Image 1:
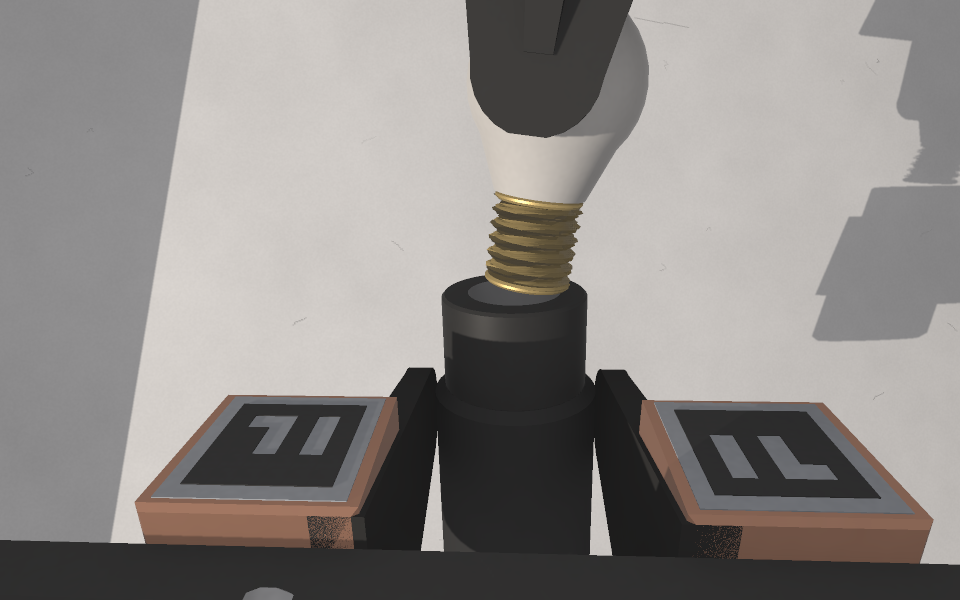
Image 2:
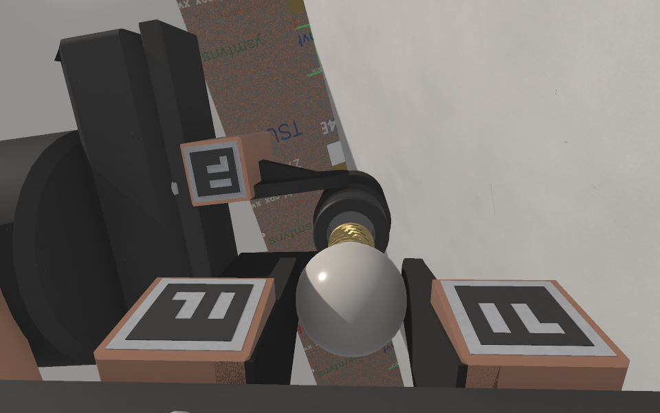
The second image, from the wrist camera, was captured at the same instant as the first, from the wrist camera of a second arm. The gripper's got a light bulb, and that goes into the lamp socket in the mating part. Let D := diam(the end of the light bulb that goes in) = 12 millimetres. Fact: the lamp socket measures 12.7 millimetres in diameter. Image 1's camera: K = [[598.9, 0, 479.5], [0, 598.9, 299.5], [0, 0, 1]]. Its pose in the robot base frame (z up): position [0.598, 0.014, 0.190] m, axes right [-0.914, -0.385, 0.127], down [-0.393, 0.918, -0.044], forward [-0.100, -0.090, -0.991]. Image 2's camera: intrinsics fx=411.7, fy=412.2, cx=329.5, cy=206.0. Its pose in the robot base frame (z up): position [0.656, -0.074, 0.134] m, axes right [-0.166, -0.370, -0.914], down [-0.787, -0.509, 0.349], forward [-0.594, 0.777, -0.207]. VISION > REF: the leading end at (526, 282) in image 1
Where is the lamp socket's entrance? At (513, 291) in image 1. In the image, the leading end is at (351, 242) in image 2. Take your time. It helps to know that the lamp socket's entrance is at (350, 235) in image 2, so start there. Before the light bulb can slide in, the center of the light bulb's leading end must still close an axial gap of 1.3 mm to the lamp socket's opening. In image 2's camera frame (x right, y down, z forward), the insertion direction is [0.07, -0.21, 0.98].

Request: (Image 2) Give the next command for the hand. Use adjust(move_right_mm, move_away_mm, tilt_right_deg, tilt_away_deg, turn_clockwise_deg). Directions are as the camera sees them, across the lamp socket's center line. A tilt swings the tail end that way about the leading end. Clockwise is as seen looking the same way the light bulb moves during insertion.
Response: adjust(-0.2, -1.7, -2, -8, 0)
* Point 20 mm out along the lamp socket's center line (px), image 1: (512, 140)
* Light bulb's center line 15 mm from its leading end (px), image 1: (543, 171)
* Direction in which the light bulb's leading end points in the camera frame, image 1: [-0.12, 0.94, 0.31]
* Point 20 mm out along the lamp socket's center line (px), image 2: (349, 261)
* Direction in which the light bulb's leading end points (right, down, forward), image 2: [0.05, -0.35, 0.94]
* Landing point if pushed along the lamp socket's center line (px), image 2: (351, 241)
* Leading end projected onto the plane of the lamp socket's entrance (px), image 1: (526, 291)
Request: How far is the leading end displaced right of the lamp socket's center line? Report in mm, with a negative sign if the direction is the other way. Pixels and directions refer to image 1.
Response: +1.7
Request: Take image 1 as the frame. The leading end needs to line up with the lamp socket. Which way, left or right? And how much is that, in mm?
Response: Left, 1.7 mm
